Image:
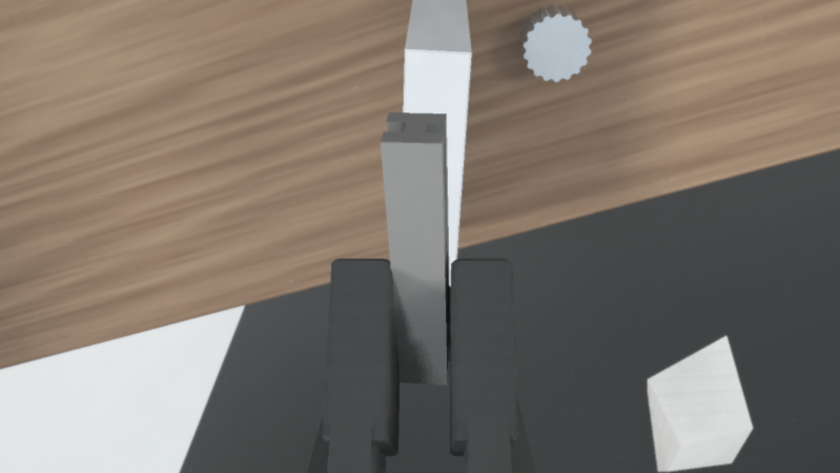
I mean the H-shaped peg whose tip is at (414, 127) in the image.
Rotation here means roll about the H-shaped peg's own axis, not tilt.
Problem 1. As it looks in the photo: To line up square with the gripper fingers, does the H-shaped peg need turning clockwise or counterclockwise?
Counterclockwise

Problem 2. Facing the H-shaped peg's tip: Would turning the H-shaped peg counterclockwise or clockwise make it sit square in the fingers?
Counterclockwise

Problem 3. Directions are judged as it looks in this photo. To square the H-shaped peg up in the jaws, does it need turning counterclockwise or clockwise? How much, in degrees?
5° counterclockwise
